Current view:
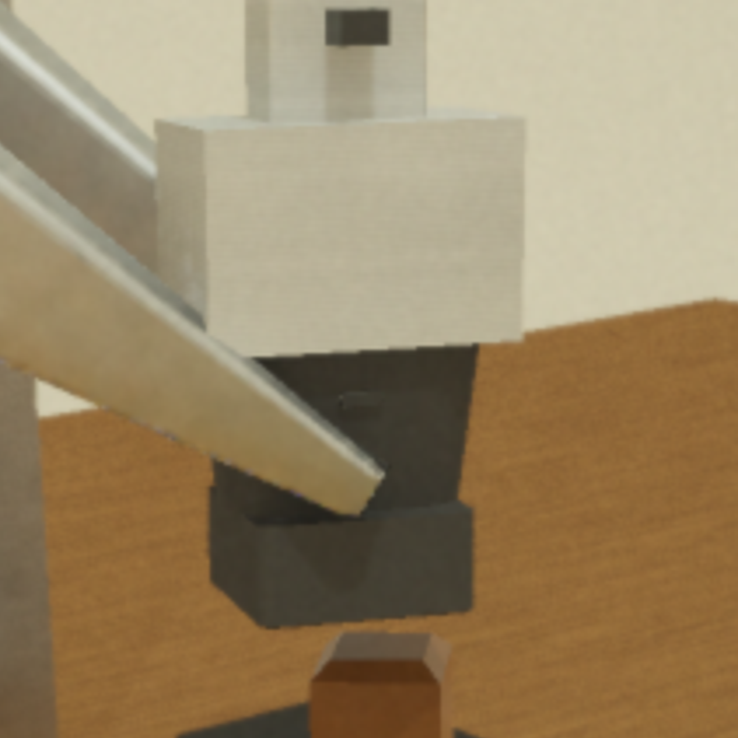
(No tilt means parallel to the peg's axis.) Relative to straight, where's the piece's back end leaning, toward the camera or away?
It's leaning away from the camera.
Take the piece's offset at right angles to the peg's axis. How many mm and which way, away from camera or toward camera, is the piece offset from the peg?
4 mm toward the camera.
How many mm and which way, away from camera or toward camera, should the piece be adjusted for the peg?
4 mm away from the camera.
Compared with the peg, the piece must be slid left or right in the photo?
Right
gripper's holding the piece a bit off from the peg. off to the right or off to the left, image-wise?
to the left
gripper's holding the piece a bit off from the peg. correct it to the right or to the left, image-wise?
to the right
